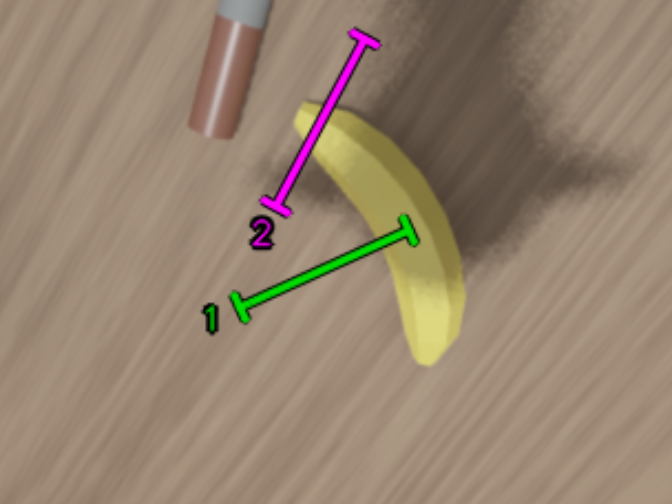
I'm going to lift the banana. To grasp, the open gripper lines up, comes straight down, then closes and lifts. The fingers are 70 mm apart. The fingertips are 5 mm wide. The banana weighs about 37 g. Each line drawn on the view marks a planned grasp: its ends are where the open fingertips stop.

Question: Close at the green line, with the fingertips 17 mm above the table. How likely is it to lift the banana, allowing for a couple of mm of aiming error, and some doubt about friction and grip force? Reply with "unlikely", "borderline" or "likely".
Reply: unlikely
